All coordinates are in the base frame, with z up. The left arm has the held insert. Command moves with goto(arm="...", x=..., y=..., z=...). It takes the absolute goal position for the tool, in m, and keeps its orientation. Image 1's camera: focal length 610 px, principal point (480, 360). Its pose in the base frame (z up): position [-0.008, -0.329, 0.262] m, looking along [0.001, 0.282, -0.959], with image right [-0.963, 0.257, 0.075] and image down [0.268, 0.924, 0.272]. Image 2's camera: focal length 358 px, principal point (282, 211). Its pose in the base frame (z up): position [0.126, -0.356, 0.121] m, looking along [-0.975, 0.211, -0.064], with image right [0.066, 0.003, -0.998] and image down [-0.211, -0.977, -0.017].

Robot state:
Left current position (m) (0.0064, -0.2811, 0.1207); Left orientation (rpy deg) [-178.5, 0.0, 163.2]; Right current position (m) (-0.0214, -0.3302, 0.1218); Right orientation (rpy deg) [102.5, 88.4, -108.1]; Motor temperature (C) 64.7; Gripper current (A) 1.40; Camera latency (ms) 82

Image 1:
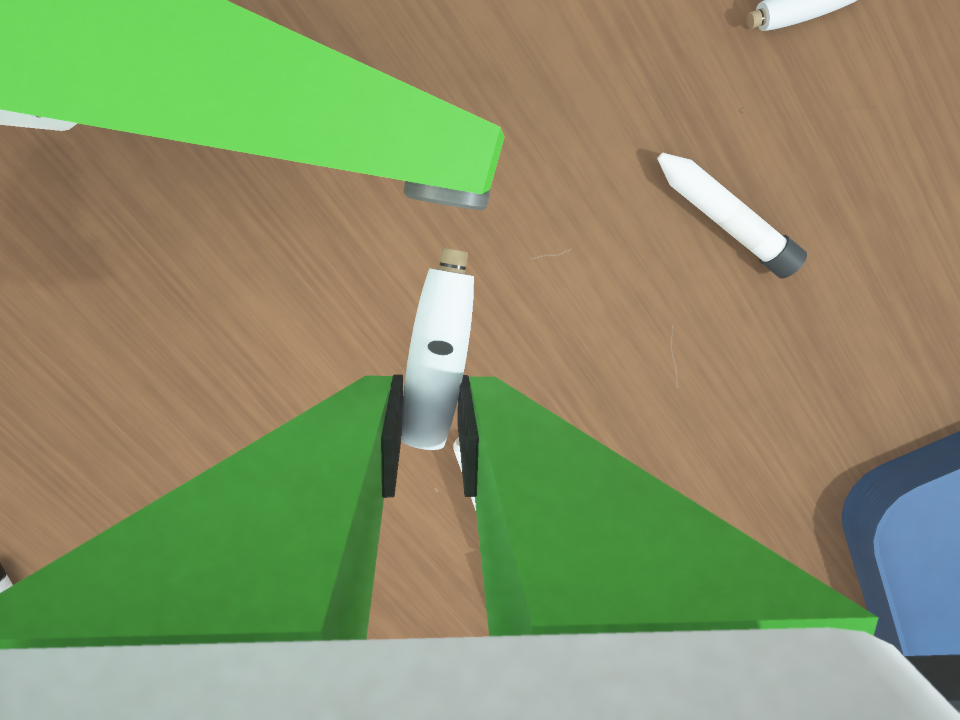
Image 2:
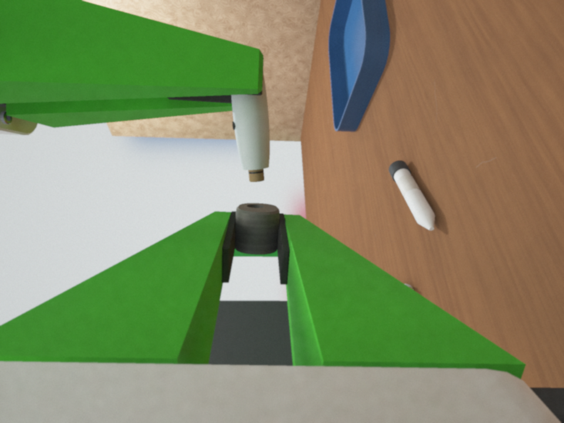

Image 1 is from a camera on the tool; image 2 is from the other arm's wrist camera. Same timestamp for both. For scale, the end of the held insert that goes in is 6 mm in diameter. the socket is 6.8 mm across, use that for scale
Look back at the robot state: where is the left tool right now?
(0.0064, -0.2811, 0.1207)
